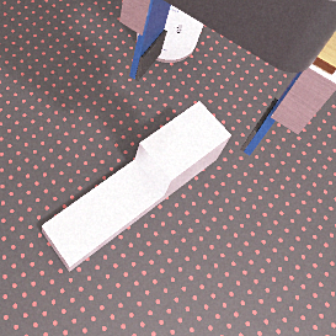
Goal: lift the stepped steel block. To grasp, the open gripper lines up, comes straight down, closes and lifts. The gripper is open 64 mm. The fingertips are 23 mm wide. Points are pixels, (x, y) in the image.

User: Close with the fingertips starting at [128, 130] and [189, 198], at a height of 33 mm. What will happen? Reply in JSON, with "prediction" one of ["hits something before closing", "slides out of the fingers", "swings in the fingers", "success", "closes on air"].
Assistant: {"prediction": "success"}
